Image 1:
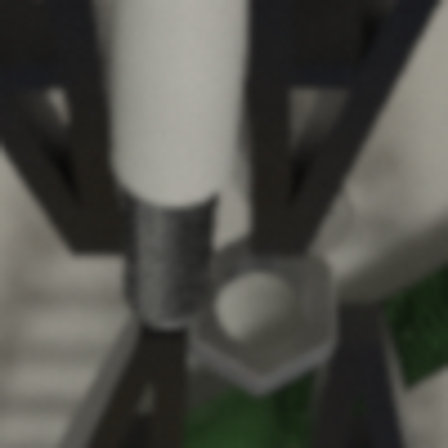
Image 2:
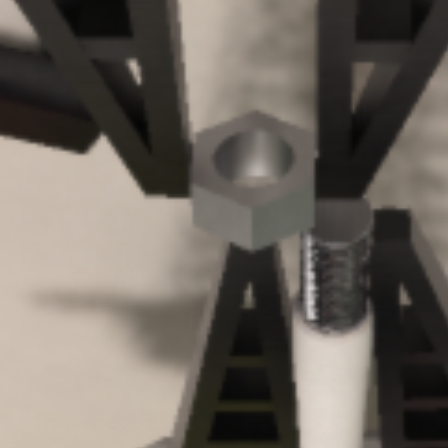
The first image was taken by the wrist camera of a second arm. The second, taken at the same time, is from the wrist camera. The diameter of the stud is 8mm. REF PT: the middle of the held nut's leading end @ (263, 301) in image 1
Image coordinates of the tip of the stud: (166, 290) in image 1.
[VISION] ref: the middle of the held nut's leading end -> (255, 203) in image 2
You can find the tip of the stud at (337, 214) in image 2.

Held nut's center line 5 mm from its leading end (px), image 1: (260, 313)
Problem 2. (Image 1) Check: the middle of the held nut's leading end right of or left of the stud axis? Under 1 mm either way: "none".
Right
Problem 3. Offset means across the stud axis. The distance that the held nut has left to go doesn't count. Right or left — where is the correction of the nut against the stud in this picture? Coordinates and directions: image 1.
Left
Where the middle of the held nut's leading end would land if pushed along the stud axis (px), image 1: (264, 290)
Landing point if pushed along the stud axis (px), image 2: (255, 211)
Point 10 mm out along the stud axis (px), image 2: (338, 168)
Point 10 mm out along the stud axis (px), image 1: (163, 341)
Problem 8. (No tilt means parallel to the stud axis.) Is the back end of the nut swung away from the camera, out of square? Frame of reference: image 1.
Yes
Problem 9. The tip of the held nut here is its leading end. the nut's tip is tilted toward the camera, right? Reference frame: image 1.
yes
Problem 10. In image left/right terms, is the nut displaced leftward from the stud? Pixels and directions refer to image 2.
Yes
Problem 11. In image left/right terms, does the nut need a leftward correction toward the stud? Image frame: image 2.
No
